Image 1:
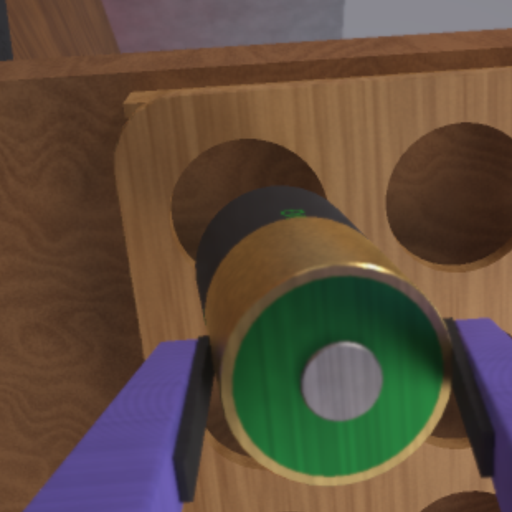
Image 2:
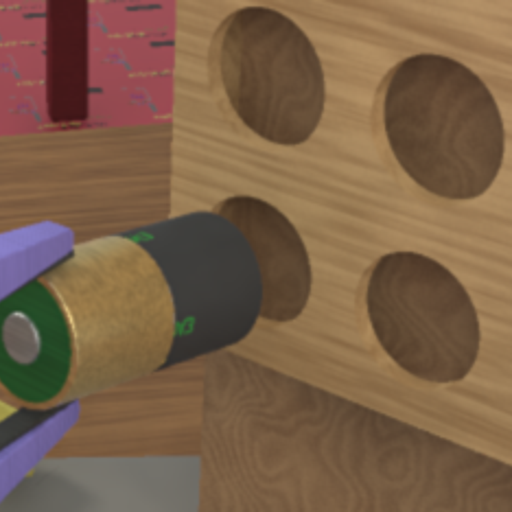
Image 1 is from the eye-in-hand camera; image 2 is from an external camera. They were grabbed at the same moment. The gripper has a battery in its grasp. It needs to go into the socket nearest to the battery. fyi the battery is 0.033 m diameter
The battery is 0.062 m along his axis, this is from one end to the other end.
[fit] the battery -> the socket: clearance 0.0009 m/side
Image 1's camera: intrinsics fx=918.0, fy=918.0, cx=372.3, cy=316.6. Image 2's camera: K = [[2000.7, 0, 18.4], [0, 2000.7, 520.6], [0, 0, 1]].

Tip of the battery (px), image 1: (279, 267)
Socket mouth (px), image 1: (250, 217)
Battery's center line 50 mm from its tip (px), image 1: (325, 352)
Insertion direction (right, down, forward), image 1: [-0.13, -0.38, 0.91]
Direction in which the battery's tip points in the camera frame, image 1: [-0.23, -0.30, 0.92]
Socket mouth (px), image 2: (254, 262)
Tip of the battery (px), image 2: (210, 279)
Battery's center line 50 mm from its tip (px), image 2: (60, 326)
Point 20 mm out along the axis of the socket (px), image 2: (203, 290)
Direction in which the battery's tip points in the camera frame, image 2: [0.73, -0.29, 0.62]
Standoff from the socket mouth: 22.7 mm
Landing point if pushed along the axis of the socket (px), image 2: (268, 248)
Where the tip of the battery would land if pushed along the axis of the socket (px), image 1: (275, 233)
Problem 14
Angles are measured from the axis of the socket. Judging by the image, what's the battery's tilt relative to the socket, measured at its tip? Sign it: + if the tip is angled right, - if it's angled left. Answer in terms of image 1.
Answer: -6°
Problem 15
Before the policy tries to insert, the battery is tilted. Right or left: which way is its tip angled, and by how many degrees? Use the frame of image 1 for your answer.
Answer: Left, 6 degrees
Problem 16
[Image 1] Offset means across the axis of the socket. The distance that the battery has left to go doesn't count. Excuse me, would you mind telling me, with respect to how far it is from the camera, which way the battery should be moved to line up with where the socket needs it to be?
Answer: Nearer the camera
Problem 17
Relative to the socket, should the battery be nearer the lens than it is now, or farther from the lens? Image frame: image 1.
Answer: Nearer
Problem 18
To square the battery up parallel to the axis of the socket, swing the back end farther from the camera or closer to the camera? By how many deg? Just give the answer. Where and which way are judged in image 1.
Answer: Farther, 4°
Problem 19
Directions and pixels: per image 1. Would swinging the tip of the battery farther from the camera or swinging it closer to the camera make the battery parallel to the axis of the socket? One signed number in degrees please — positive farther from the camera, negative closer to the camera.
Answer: -4
